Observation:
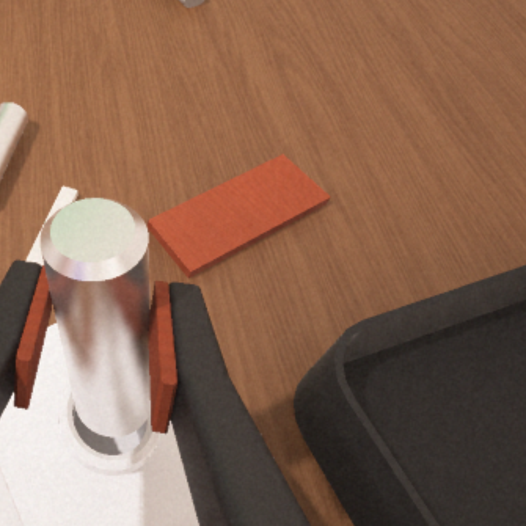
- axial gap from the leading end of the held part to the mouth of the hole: 7.9 mm
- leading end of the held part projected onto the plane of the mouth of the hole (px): [110, 412]
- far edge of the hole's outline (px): [118, 377]
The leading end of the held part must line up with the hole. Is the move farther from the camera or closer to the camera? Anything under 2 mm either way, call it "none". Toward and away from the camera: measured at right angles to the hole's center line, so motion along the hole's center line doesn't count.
none
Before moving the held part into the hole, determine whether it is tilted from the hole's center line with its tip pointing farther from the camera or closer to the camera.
closer
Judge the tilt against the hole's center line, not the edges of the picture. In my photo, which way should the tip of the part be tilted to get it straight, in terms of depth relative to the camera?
Away from the camera
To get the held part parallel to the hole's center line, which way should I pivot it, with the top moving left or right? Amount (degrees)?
right, 9 degrees
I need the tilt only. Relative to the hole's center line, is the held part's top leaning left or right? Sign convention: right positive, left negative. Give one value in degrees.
-9
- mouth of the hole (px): [110, 412]
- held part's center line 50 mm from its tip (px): [96, 267]
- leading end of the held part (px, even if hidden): [113, 401]
